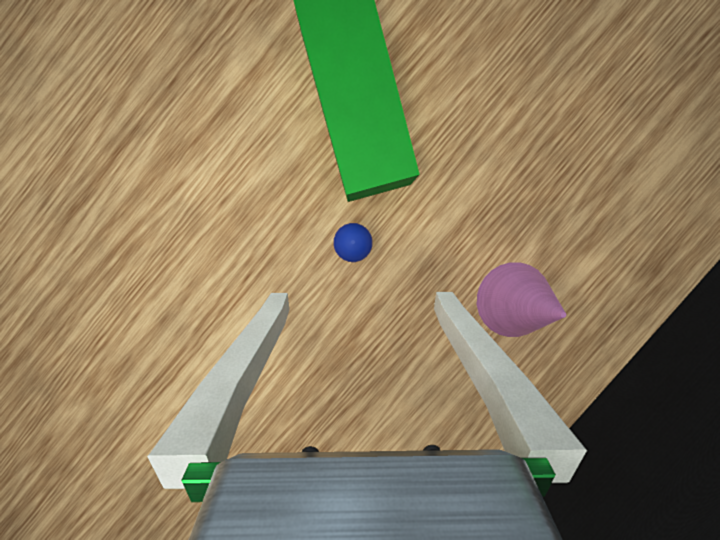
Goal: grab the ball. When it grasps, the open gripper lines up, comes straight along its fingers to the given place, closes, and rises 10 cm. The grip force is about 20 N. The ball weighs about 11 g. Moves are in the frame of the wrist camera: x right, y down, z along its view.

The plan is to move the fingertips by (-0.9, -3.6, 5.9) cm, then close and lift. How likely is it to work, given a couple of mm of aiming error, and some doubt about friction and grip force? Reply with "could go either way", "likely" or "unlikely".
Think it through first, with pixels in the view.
Open fingertips: (293, 247) and (405, 247)
Their height above the table: 4.0 cm
Way in: clear.
Between the pads: nothing. They close 0.6 cm short of it.
Answer: unlikely

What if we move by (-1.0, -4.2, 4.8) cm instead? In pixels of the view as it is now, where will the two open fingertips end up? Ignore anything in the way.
(289, 238) and (406, 237)

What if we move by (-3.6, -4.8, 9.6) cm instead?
(272, 236) and (369, 236)

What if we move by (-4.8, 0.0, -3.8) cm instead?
(166, 309) and (351, 308)

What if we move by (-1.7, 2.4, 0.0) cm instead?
(259, 343) and (406, 341)
